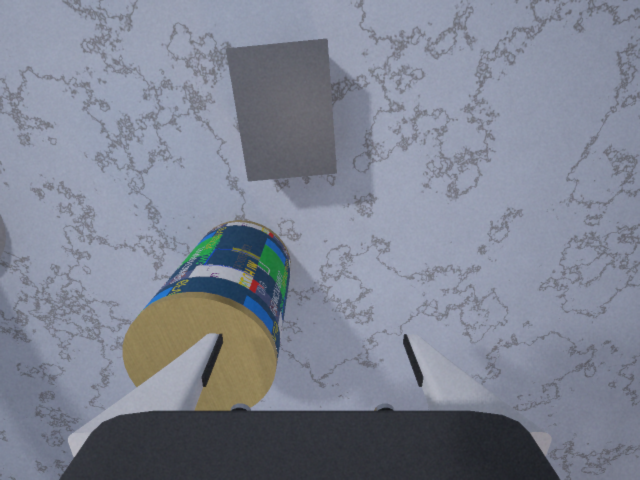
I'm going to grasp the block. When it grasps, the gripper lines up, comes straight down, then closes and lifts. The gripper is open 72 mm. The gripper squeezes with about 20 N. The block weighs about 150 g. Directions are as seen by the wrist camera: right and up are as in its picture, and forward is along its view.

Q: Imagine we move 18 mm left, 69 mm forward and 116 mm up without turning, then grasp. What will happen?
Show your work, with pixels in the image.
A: Open fingertips: (225, 111) and (345, 113)
Their height above the table: 24 mm
Way in: clear.
The fingers overlap it by 27 mm from their tips.
Width at the pads: 50 mm
Once gripped, the pads press on it about 5° from head-on.
Weight: about 150 g
Center of mass: (288, 113), 2 mm horizontally from the middle of where it's gripped
The pads can hold that.
Answer: It's held firmly, and lifts cleanly.

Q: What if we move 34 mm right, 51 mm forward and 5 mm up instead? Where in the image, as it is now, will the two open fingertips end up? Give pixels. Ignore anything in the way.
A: (311, 300) and (441, 301)

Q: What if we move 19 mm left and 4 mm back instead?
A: (170, 340) and (357, 341)
